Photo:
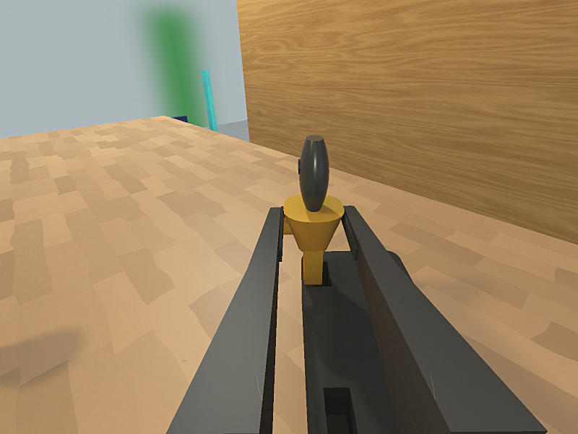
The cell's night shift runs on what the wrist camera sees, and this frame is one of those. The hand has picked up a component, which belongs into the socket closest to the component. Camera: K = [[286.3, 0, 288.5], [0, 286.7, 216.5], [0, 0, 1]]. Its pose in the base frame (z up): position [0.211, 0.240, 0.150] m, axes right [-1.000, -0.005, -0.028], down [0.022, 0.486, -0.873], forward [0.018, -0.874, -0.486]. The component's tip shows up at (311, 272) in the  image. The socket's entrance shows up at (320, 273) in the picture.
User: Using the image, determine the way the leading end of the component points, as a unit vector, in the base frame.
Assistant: [0.01, 0.03, -1.00]
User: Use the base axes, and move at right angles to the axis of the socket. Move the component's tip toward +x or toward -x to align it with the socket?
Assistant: -x
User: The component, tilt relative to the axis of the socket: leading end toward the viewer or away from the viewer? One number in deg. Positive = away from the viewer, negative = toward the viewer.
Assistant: -2
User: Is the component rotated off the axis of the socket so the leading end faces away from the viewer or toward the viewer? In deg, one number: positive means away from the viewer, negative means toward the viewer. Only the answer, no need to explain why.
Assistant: -2
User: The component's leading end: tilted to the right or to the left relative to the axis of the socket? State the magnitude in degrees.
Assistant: 0 degrees
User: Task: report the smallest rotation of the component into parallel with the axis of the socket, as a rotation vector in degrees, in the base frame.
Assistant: [-2, 0, 0]
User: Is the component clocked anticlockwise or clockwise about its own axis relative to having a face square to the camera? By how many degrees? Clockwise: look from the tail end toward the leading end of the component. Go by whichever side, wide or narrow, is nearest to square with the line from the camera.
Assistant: anticlockwise, 4 degrees
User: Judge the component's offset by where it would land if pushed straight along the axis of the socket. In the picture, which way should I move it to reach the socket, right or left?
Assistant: right
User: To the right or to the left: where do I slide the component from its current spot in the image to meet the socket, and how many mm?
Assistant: To the right, 4.9 mm
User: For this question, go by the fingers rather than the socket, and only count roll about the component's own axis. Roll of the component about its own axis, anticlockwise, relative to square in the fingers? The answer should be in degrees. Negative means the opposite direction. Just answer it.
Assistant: 0
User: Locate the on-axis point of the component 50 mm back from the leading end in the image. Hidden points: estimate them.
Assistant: (313, 191)
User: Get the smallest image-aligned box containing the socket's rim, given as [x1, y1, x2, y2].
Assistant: [310, 261, 331, 286]
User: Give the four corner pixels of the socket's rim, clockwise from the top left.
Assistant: (310, 261), (327, 261), (331, 286), (313, 286)
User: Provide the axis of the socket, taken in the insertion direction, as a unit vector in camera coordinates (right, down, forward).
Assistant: [0.03, 0.87, 0.49]
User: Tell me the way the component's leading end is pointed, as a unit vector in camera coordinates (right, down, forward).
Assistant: [0.02, 0.89, 0.46]
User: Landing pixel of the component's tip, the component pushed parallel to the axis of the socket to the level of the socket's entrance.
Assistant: (311, 273)
